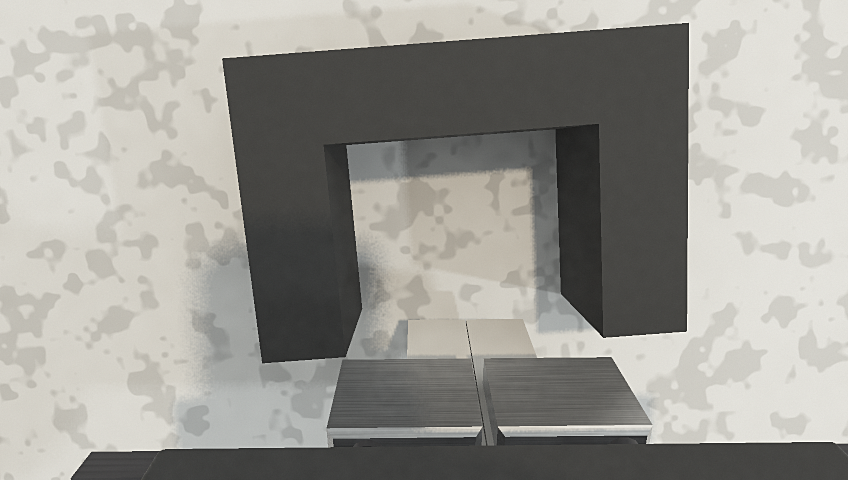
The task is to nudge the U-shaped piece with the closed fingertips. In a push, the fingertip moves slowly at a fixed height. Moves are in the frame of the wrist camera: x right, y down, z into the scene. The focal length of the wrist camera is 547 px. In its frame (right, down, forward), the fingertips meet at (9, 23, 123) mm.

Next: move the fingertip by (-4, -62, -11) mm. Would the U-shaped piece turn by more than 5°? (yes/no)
no
